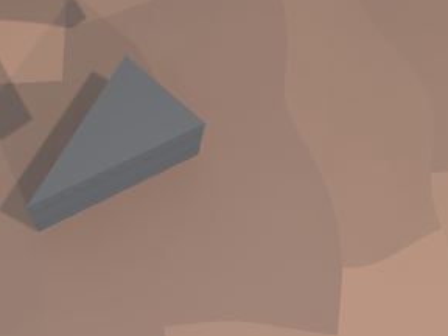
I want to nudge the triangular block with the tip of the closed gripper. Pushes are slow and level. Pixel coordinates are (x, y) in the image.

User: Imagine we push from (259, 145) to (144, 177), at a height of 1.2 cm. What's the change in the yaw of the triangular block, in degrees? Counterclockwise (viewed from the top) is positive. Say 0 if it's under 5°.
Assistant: 0
